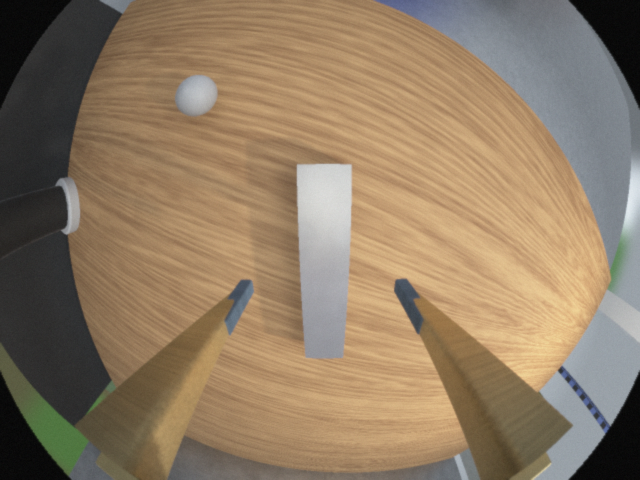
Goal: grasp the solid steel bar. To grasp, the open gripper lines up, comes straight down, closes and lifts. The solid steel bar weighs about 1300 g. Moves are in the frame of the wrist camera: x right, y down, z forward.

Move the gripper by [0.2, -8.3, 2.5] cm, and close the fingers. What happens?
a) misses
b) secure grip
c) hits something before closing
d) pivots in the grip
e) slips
d

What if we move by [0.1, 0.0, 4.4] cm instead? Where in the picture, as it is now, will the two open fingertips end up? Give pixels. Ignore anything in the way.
[269, 275] and [377, 274]

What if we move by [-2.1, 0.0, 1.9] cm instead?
[234, 279] and [357, 280]

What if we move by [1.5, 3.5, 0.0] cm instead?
[278, 337] and [410, 333]

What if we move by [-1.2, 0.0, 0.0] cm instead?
[236, 285] and [376, 286]
